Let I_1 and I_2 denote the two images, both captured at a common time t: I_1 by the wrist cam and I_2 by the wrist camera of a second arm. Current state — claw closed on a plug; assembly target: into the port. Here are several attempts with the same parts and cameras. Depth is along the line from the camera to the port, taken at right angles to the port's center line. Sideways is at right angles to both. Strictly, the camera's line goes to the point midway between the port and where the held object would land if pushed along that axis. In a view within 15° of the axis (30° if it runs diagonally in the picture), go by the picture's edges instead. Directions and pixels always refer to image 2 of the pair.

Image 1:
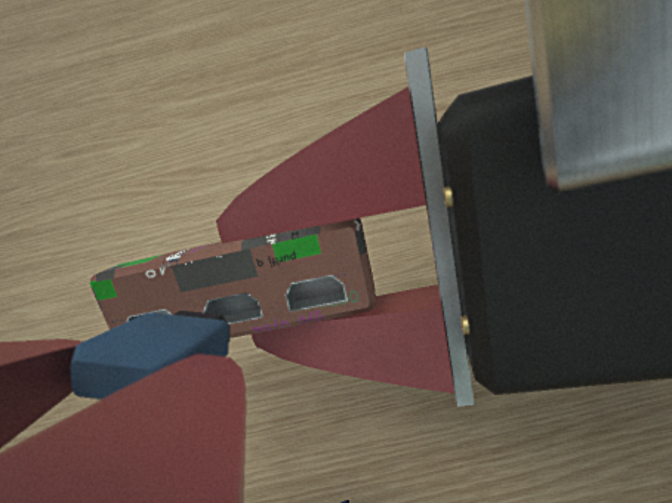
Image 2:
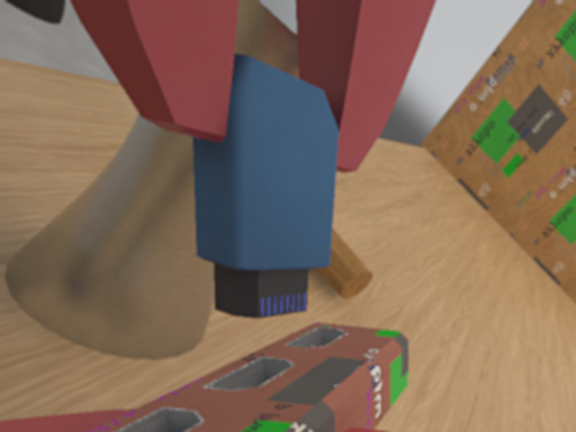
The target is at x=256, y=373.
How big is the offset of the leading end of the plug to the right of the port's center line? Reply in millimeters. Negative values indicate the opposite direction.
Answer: 3.3
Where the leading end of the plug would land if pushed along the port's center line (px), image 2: x=274, y=364

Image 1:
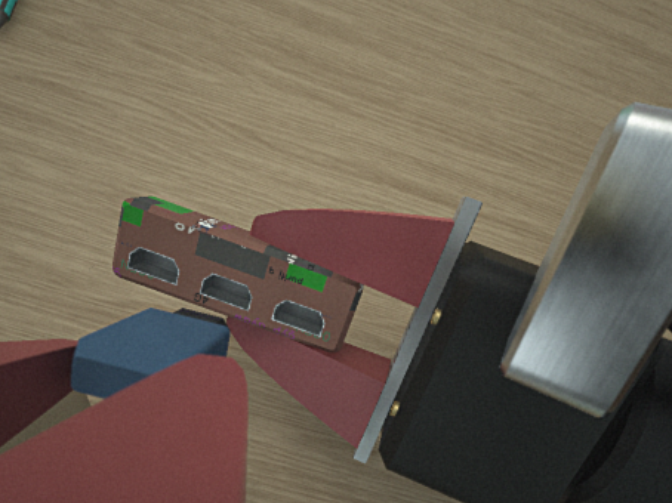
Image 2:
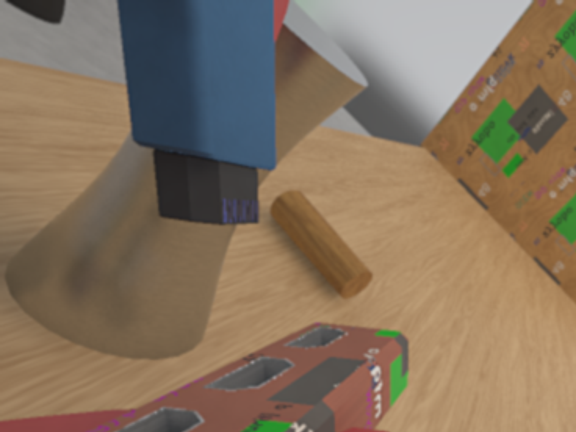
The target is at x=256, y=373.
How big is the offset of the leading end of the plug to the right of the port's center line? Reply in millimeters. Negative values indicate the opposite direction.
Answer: -3.2
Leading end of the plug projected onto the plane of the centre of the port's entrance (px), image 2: x=238, y=377

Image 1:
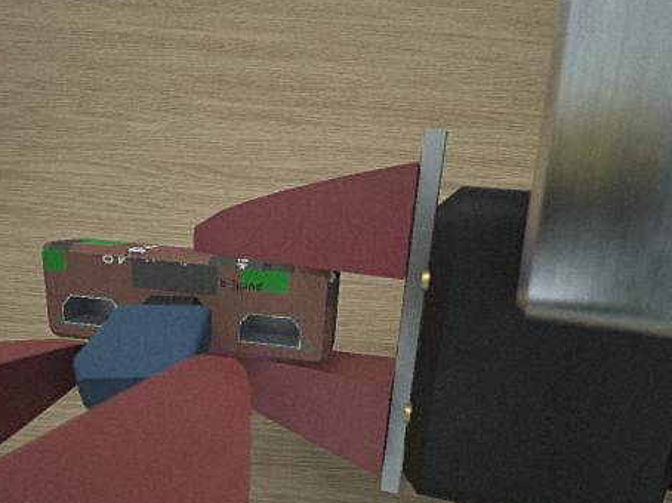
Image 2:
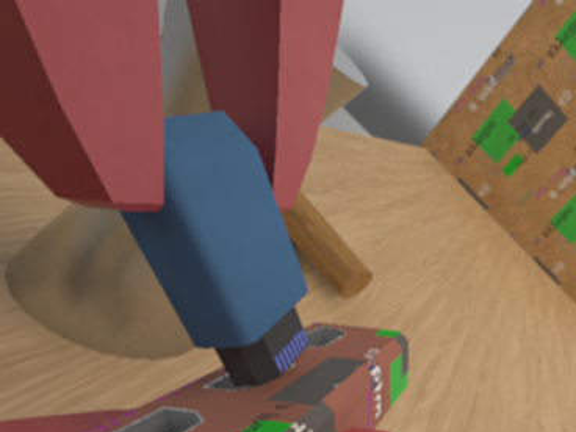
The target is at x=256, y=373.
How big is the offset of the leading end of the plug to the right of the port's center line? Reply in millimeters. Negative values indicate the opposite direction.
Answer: 3.9
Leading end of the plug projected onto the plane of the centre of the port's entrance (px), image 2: x=279, y=375

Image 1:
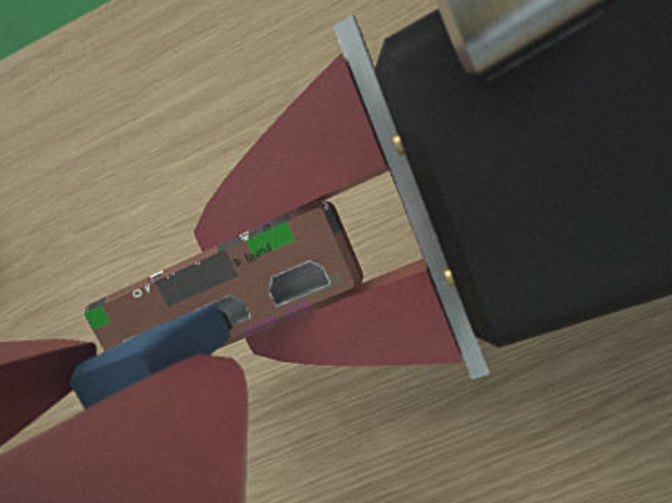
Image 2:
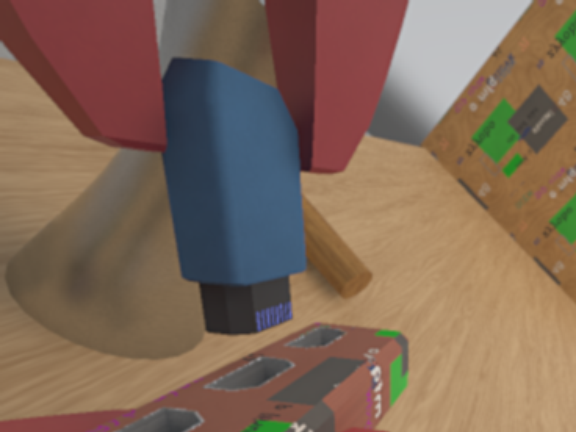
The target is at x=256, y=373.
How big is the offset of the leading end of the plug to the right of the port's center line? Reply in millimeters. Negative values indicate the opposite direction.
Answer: 0.9
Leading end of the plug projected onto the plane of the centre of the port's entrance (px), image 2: x=261, y=370

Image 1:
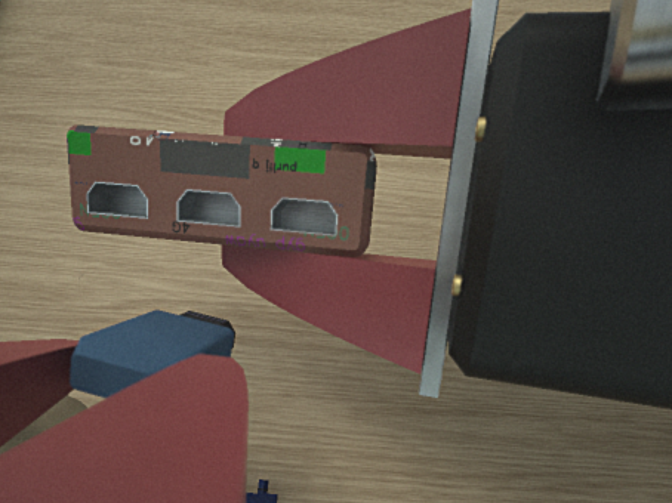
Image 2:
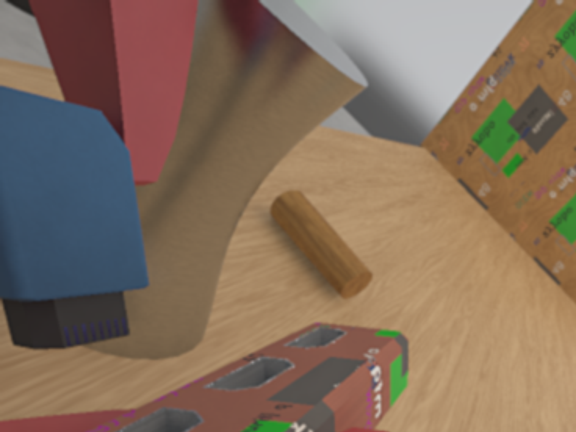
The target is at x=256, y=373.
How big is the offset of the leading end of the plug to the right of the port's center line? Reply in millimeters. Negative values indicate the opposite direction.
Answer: -26.5
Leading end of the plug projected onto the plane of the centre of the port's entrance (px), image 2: x=87, y=357

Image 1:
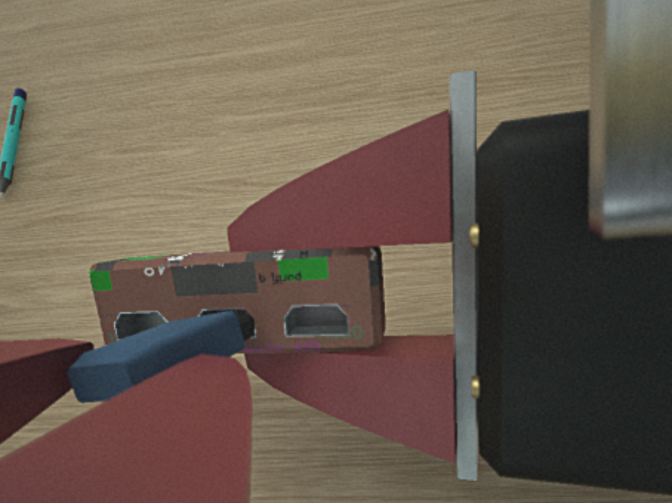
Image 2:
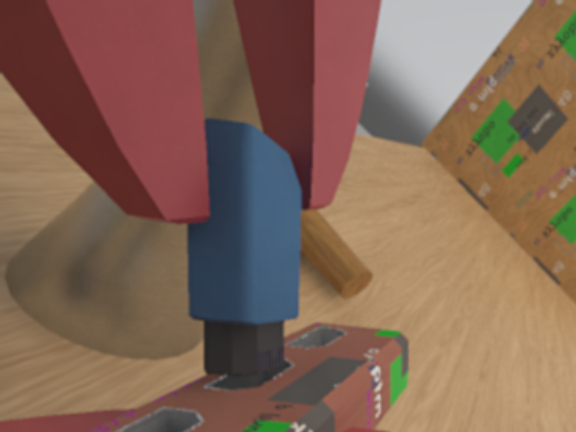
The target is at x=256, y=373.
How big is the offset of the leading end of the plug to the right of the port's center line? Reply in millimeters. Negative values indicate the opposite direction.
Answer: -1.0
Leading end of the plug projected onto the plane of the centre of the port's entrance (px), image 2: x=251, y=376
